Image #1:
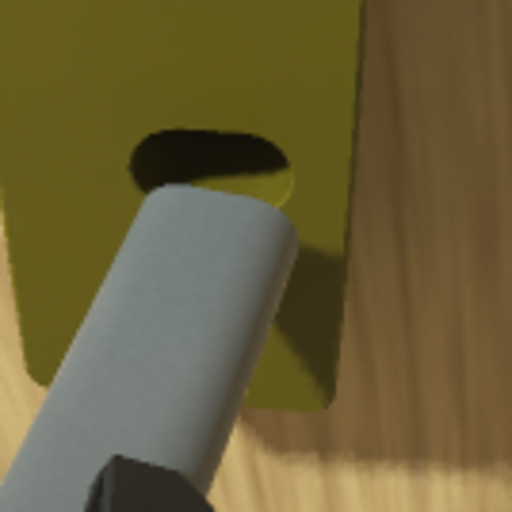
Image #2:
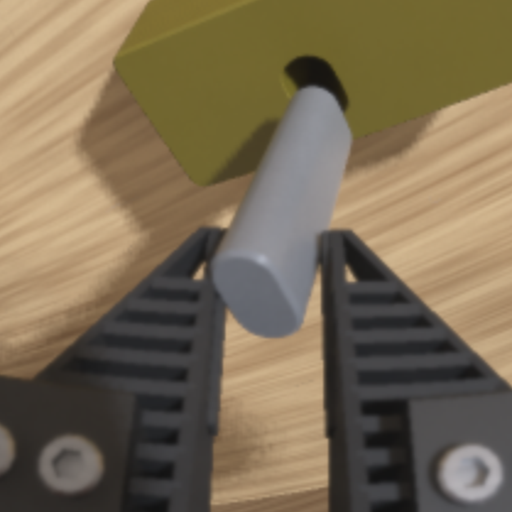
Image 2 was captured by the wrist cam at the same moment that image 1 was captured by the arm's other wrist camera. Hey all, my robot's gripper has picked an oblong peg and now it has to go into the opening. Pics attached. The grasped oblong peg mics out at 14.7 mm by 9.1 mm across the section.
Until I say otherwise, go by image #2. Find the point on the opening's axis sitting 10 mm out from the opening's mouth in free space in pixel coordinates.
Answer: (312, 122)

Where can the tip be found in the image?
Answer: (320, 122)

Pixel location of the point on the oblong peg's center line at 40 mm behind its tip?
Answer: (267, 267)

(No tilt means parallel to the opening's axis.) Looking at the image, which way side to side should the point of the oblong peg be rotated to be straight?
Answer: Left

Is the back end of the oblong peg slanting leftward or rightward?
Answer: It slants leftward.

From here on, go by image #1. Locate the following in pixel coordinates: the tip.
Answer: (221, 224)

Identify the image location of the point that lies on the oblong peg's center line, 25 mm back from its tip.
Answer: (126, 442)

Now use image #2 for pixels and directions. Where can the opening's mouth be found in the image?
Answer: (315, 91)

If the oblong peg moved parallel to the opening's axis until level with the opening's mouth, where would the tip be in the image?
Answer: (322, 97)

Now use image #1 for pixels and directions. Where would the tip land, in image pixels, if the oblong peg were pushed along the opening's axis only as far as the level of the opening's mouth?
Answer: (230, 170)

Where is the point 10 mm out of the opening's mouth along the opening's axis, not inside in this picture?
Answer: (197, 244)

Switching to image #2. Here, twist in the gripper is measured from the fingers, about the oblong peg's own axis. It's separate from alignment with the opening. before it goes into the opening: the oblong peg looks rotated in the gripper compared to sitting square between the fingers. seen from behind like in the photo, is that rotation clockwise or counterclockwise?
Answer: counterclockwise

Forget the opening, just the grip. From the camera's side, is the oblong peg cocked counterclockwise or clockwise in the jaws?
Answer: counterclockwise

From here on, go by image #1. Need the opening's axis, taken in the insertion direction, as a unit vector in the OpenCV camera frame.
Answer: [0.20, -0.59, 0.79]

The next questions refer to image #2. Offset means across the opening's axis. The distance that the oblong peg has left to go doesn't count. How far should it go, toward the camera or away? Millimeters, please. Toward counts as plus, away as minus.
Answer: +1 mm

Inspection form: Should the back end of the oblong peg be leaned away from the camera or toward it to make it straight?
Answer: The back end should be leaned 7° away from the camera.

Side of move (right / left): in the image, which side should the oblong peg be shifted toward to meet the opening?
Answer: Left

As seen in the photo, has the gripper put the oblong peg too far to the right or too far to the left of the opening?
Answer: It has put it too far to the right.

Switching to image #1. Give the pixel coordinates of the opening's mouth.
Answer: (211, 174)

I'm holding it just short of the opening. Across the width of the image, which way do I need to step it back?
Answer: To the left.

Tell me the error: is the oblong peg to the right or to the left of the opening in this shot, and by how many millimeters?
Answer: To the right, 2 millimeters
